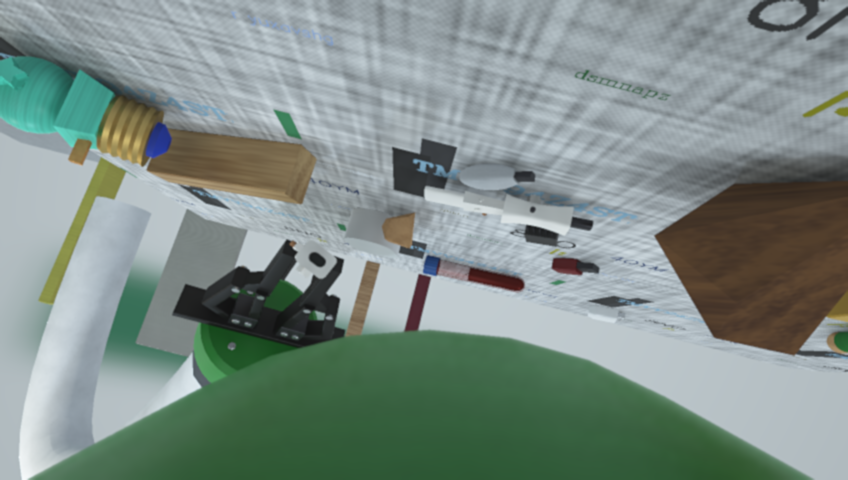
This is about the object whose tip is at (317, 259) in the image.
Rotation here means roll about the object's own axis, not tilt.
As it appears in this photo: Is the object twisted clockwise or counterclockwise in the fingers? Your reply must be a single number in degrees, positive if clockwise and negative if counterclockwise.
19
